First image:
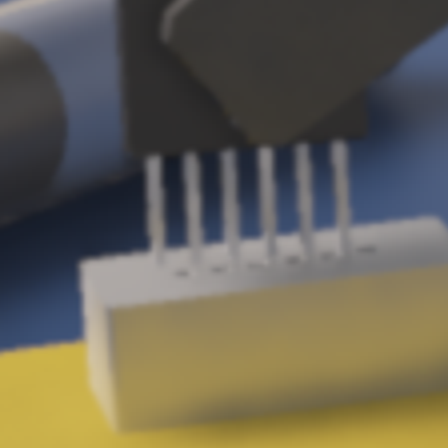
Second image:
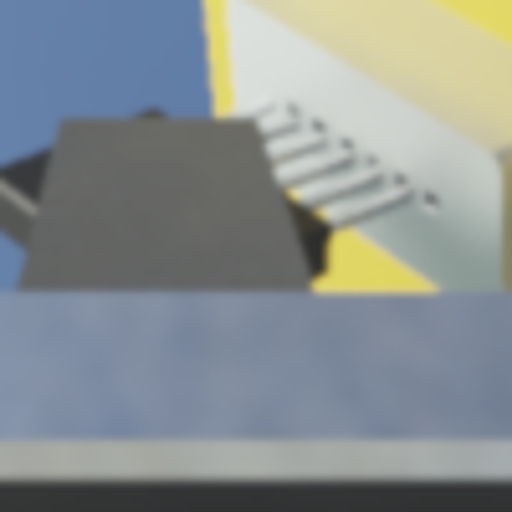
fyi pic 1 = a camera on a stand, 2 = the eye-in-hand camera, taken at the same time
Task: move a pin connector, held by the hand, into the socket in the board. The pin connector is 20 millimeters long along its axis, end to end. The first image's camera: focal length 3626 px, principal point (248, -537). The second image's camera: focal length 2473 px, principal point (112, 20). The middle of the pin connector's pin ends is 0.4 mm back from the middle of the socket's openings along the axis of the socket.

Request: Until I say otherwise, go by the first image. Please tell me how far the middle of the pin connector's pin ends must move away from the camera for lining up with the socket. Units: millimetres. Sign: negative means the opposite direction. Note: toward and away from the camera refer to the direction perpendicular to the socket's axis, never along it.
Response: 0.3

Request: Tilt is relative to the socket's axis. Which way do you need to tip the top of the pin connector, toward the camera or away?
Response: toward

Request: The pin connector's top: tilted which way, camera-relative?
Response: Away from the camera.

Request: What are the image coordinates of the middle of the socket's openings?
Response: (275, 261)

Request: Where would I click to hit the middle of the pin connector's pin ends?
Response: (252, 257)

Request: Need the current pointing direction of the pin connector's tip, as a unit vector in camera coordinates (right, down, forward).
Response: [0.06, 0.99, -0.08]

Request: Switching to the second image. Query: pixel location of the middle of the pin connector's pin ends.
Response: (337, 147)

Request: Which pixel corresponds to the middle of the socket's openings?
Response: (359, 155)

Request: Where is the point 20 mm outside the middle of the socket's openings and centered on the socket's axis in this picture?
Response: (87, 295)

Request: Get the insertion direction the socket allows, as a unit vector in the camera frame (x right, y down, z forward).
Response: [0.81, -0.37, 0.45]

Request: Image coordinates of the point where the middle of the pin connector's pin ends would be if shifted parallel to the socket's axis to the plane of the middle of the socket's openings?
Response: (342, 144)

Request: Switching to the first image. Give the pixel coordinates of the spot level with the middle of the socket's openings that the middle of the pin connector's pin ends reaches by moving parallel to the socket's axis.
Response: (253, 264)

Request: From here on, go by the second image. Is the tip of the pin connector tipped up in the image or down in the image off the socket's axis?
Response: Down

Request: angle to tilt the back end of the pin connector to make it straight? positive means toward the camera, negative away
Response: -6.1°

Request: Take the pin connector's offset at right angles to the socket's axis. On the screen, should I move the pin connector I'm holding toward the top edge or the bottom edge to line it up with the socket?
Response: bottom

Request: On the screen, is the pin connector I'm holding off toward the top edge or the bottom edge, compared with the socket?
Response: top
